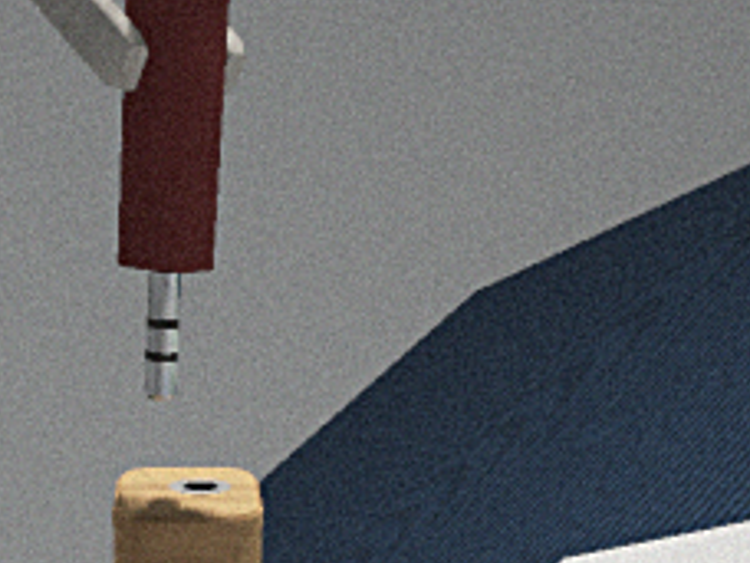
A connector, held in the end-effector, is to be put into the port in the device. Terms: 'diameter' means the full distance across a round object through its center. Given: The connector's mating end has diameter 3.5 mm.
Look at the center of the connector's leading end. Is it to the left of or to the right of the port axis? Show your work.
Tip at (159, 398), port at (200, 486)
Gap along the axis ≈ 10.3 mm
Pushed straight in, it lands at (160, 489)
Its miss has a component of 40.2 px to the left
Scale that way ≈ 8.71 px/mm
Offset = 40.2 / 8.71 = 4.6 mm
So: Left
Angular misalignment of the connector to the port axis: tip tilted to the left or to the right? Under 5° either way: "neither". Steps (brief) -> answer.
Tip at (159, 398)
30 mm back along its center line: (173, 101)
If it were straight, that would be at (156, 101)
The difference has a component of 16.2 px to the right
At about 9.81 px/mm, that's 16.2 / 9.81 = 1.7 mm
Its tail end leans asin(1.7 / 30) = 3° that way, so its tip points to the left
So: neither
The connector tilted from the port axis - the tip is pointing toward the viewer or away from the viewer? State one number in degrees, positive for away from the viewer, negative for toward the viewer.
0
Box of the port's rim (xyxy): [182, 482, 217, 491]
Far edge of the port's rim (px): (200, 482)
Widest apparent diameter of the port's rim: 35 px
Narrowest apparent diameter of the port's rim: 9 px
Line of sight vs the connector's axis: 78°
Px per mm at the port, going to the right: 8.7
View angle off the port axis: 75°
